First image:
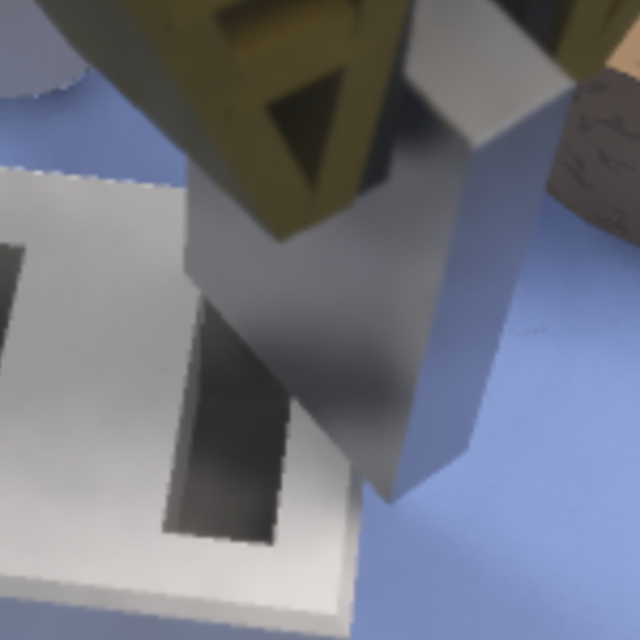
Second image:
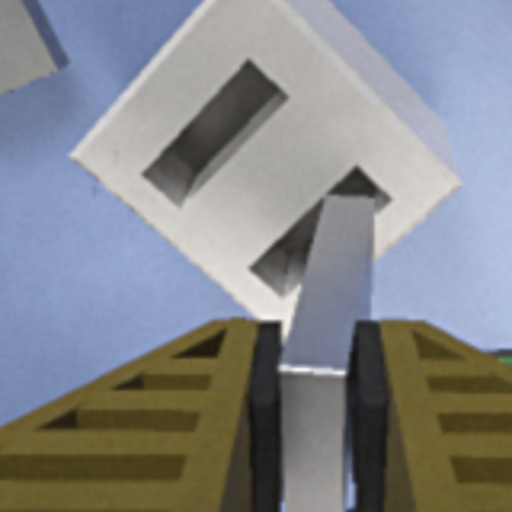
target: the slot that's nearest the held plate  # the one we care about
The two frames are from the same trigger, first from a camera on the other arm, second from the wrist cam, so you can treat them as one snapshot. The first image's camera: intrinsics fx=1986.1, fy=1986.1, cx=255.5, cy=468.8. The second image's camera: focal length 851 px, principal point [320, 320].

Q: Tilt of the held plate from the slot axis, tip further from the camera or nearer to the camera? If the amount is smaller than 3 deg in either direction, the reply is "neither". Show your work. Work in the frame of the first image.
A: Tip at [322, 361]
10 mm back along its center line: [334, 279]
If it were straight, that would be at [335, 262]
The difference has a component of 16.2 px nearer to the camera
At about 12.56 px/mm, that's 16.2 / 12.56 = 1.3 mm
Its tail end leans asin(1.3 / 10) = 7° that way, so its tip points further from the camera
Final answer: Further
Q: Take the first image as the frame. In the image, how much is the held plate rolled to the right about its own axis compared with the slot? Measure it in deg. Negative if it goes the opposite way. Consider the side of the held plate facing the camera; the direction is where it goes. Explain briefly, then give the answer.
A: Across its tip, its midline runs from [222, 249] to [427, 479]
Matched to the slot, that would run from [338, 225] to [305, 508]
So it's rolled about 44° to the right
Final answer: 44
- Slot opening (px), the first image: [237, 399]
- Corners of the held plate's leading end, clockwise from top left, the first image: [184, 274], [261, 225], [466, 452], [388, 507]
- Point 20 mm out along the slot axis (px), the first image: [252, 197]
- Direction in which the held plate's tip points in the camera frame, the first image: [-0.04, 0.45, 0.89]
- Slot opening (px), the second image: [318, 235]
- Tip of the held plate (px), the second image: [349, 266]
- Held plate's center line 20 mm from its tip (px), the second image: [333, 351]
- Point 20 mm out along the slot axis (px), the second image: [311, 299]
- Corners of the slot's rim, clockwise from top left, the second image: [246, 268], [357, 163], [393, 199], [282, 300]
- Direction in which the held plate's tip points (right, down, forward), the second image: [0.13, -0.55, 0.82]
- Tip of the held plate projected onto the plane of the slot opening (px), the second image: [349, 255]
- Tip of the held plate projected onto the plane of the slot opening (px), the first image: [317, 397]
